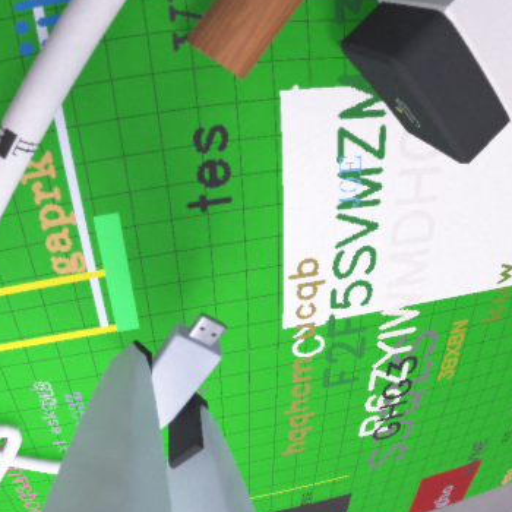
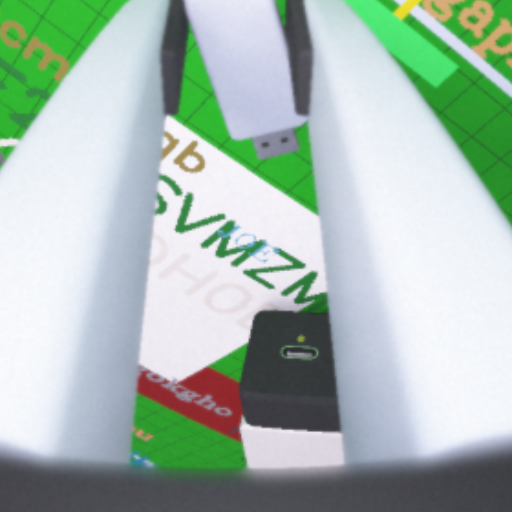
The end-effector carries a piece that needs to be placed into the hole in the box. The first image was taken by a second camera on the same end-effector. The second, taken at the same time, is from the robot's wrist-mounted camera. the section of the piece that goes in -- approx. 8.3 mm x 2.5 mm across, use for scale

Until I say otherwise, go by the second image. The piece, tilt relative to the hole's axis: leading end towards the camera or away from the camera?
towards

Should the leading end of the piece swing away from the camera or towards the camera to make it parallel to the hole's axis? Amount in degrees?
away, 2°

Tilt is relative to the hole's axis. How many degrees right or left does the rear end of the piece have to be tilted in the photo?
11° right.

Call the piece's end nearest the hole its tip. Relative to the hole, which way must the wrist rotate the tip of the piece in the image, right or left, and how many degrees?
Left, 11 degrees

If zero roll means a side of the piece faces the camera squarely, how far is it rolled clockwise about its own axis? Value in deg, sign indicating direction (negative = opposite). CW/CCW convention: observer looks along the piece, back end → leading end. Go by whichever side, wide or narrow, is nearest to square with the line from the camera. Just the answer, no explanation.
8

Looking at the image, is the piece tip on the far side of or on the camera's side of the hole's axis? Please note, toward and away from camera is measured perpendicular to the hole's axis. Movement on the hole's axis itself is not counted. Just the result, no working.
camera's side

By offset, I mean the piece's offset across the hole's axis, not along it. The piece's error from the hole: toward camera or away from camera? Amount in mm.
Toward camera, 3.7 mm.
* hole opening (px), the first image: (408, 113)
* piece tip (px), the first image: (214, 320)
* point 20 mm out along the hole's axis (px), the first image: (354, 167)
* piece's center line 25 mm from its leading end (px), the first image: (166, 384)
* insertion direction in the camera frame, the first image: [0.66, -0.66, -0.37]
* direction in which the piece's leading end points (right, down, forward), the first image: [0.50, -0.73, -0.46]
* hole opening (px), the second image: (299, 352)
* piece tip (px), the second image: (279, 152)
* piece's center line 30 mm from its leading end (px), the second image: (233, 12)
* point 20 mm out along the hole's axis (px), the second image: (297, 308)
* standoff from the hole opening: 7.30 cm
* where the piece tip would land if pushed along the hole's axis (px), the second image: (293, 364)
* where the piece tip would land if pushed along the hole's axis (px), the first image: (418, 120)
